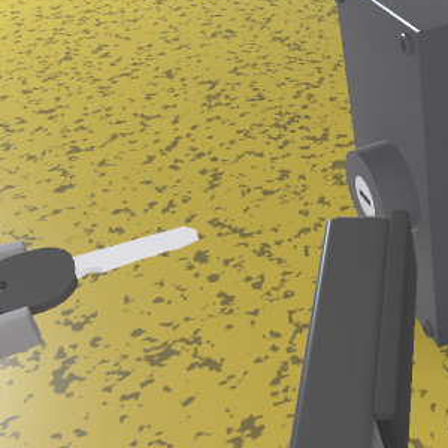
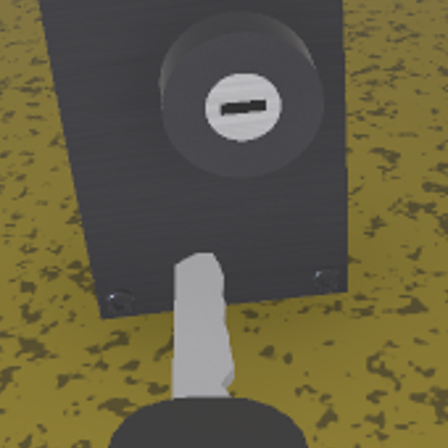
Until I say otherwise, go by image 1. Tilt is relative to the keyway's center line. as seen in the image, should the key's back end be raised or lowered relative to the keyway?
it should be lowered.

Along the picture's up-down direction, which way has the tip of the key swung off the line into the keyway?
Downward

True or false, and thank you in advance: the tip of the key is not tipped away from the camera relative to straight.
True

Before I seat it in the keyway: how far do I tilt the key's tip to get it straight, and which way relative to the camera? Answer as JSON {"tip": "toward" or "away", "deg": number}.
{"tip": "away", "deg": 2}

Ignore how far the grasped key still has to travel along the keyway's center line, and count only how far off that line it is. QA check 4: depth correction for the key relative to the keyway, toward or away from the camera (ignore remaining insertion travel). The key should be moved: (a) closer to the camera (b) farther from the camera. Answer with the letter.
a

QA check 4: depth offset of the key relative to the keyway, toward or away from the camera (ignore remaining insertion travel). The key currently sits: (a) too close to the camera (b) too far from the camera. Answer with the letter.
b

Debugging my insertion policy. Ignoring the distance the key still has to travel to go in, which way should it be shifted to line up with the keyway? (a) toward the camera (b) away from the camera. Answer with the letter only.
a

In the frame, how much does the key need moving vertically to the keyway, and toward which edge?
5.7 mm, toward the bottom edge
